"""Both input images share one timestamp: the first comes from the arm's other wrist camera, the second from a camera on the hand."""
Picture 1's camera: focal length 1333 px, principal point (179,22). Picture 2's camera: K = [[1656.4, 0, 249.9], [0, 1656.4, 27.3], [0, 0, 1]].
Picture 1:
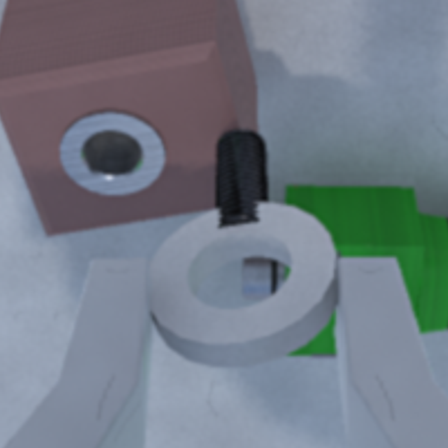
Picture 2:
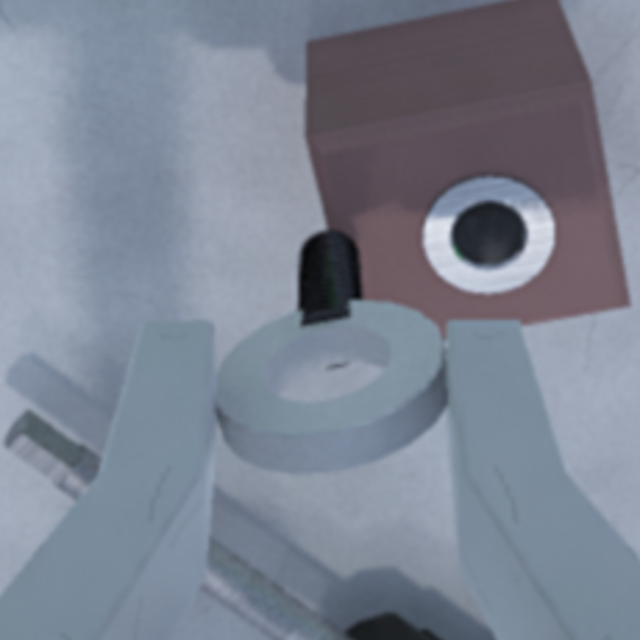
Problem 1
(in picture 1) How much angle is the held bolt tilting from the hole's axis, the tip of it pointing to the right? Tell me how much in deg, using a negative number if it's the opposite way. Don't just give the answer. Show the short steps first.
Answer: Tip at (241,147)
30 mm back along its center line: (243,289)
If it were straight, that would be at (243,289)
The difference has a component of 0.0 px to the left
At about 7.5 px/mm, that's 0.0 / 7.5 = 0.0 mm
Its back end leans asin(0.0 / 30) = 0° that way
So: 0

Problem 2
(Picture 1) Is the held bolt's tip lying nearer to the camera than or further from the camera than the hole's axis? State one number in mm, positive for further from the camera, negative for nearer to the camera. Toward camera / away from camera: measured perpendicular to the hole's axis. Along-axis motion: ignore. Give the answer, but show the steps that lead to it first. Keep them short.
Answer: Picture 1: tip at (241,147), hole at (112,155)
Picture 2: tip at (329,256), hole at (488,235)
Let g be the gap along the axis, d the offset away from picture 1's camera, and s the offset to the right in picture 1
s ≈ 19.7 mm
In picture 1 it looks -3.3 mm out along the axis: 0.64 g + 0.77 d - 0.06 s = -3.3
In picture 2 it looks -1.1 mm out along the axis: 0.47 g - 0.85 d - 0.24 s = -1.1
Solving: g = 1.1 mm, d = -3.7 mm
So: -3.7

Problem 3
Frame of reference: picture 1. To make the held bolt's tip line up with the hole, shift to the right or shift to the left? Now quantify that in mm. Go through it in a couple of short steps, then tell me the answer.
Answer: Tip at (241,147), hole at (112,155)
Gap along the axis ≈ 1.0 mm
Pushed straight in, it lands at (241,142)
Its miss has a component of 128.3 px to the right
Scale that way ≈ 6.52 px/mm
Offset = 128.3 / 6.52 = 19.7 mm
So: 19.7 mm left
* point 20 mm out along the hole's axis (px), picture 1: (102,245)
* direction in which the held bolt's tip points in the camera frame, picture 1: [0.03, -0.56, 0.83]
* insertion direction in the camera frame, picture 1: [0.03, -0.56, 0.83]
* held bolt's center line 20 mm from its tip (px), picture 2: (330,340)
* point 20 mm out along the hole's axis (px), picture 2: (505,318)
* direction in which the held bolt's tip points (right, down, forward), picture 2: [0.04, -0.35, 0.94]
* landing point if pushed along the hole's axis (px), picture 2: (329,252)

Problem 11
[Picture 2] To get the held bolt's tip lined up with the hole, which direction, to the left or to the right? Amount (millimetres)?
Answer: 20.0 mm right

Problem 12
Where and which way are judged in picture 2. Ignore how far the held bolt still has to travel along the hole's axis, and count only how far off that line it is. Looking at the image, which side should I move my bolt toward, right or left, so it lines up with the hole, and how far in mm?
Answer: Right, 20.0 mm
